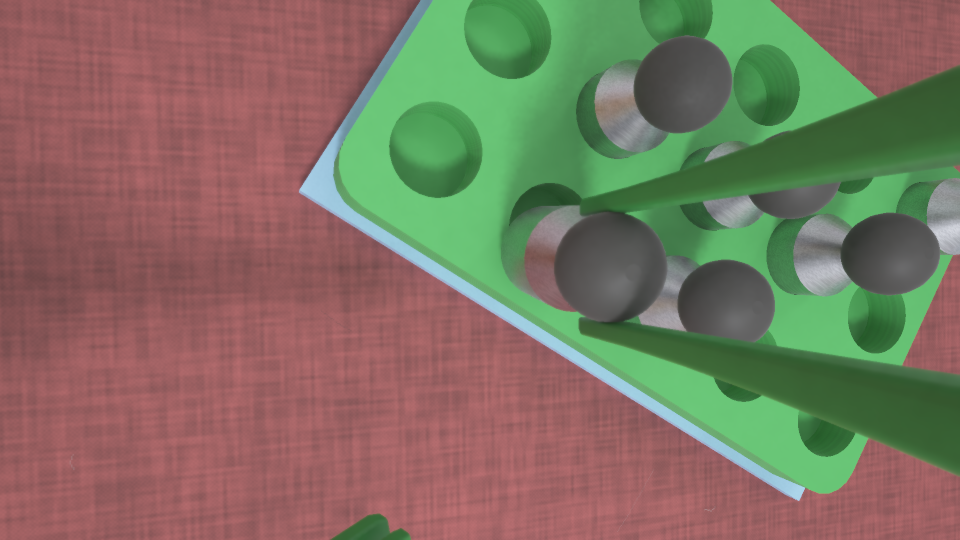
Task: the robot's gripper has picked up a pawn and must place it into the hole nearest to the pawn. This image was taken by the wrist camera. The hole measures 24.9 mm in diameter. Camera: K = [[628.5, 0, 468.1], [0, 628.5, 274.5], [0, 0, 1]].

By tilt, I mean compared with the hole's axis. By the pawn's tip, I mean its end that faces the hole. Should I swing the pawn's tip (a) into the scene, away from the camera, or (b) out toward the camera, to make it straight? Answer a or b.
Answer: b

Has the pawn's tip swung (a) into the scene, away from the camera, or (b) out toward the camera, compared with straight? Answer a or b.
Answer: a

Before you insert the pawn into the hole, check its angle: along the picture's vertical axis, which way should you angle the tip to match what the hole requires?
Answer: Down

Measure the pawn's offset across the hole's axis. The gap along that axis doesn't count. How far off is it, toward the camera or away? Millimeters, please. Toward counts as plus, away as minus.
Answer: +3.8 mm

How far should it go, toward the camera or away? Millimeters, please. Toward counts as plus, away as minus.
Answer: -3.8 mm

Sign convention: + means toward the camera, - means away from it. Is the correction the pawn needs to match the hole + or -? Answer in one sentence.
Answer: The correction is -.

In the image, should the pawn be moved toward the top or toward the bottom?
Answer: Top
